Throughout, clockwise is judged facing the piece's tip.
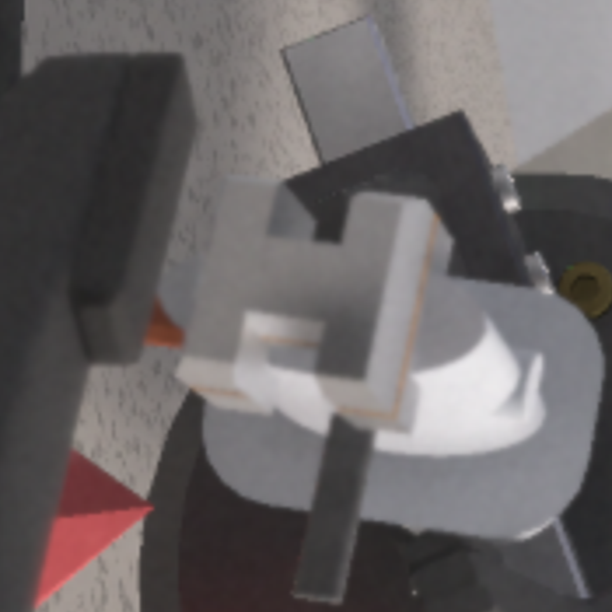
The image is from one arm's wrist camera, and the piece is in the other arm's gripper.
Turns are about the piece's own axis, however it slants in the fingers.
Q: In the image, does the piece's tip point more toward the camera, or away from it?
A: Toward

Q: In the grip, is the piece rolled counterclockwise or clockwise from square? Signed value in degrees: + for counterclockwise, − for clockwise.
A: -31
